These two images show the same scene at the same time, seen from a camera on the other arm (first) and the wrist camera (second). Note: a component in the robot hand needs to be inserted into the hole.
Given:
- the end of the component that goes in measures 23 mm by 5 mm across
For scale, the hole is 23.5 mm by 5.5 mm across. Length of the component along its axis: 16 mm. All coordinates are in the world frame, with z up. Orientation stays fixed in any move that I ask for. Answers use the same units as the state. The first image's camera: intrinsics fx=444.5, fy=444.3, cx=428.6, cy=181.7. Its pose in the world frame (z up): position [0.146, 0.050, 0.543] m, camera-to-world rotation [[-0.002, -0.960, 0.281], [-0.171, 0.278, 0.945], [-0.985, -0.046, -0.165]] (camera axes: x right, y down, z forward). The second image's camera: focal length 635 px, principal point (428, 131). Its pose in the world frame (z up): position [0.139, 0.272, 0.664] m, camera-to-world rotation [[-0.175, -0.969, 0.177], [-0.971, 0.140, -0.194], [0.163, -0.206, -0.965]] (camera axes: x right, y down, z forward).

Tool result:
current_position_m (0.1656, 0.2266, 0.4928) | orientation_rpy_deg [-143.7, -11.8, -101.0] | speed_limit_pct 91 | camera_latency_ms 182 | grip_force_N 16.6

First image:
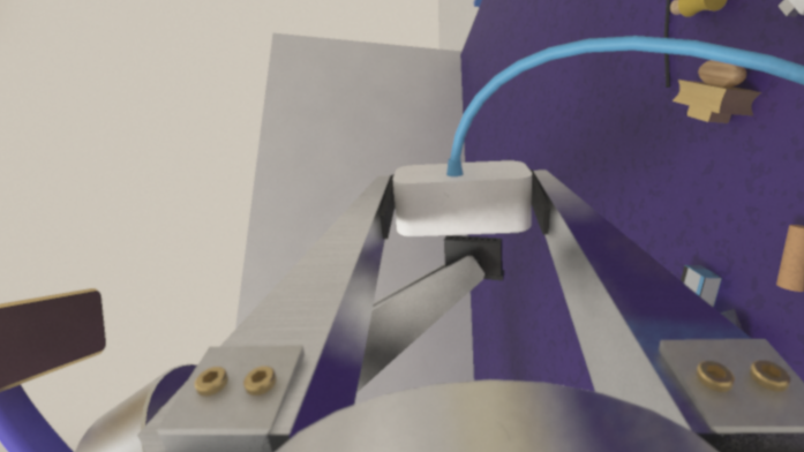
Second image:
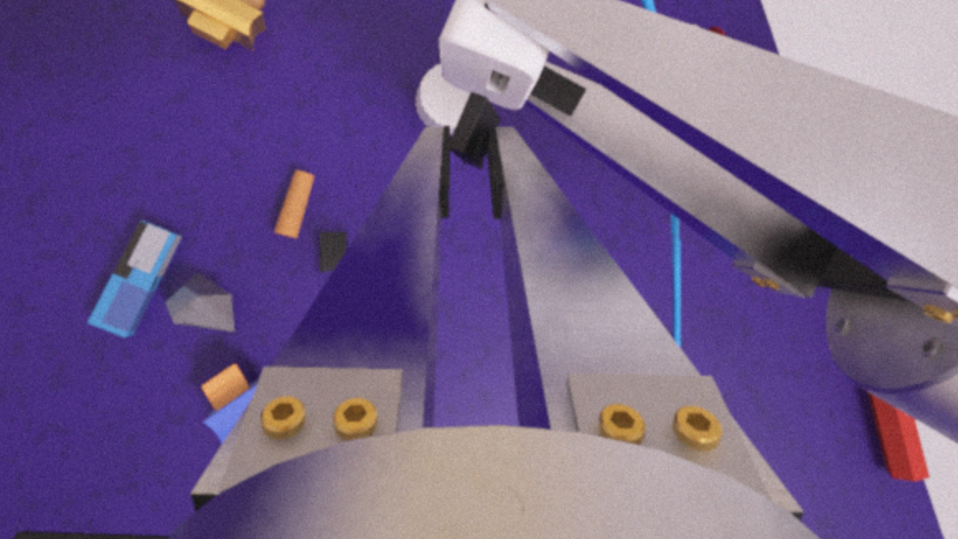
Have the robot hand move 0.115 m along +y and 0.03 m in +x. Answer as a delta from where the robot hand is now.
(0.0300, 0.1150, 0.0000)
